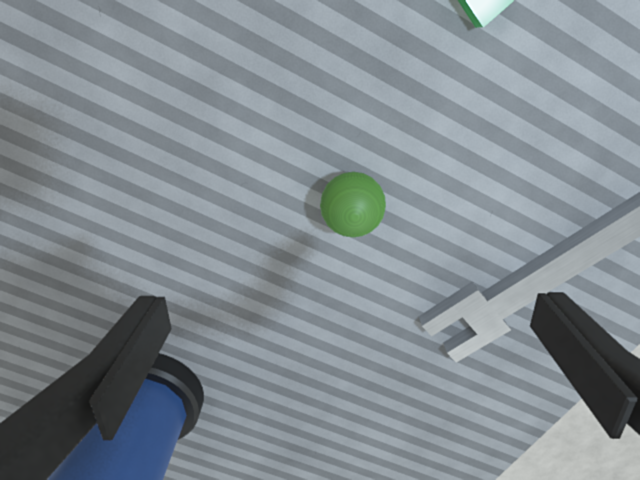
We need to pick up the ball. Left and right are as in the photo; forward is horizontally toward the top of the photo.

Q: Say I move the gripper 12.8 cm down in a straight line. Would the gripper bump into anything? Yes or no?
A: No
